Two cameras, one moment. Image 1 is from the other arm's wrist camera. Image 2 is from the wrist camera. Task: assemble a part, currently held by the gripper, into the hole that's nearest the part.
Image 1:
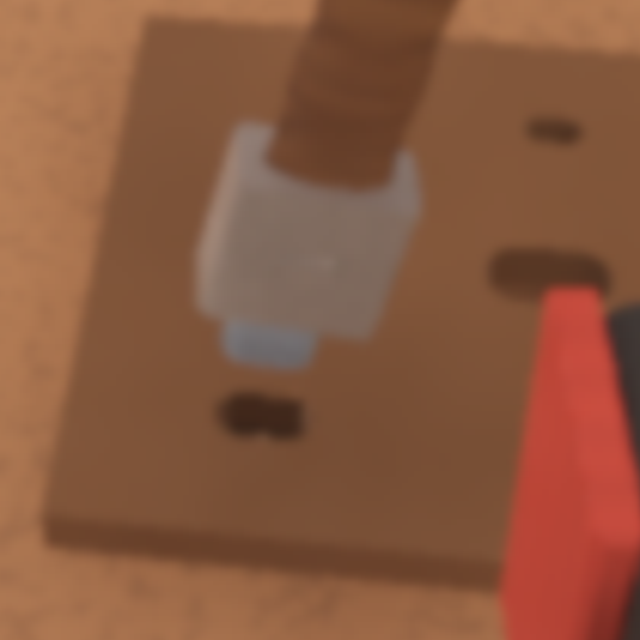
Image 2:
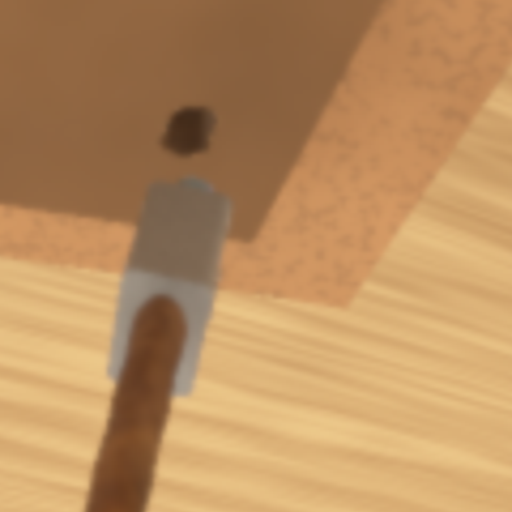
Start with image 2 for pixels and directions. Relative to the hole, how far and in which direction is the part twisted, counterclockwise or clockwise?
It's twisted 7.9° counterclockwise.

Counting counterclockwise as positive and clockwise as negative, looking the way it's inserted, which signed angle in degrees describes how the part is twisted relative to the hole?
7.9°

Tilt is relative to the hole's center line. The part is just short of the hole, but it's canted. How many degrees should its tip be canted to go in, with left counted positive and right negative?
+8.8°

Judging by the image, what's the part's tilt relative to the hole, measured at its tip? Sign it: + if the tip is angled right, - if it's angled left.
8.8°

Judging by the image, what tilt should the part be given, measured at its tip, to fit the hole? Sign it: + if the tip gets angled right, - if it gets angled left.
-8.8°

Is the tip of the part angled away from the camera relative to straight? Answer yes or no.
yes

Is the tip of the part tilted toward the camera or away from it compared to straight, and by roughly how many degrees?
Away from the camera, 15.5°

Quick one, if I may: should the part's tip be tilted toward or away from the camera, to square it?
Toward
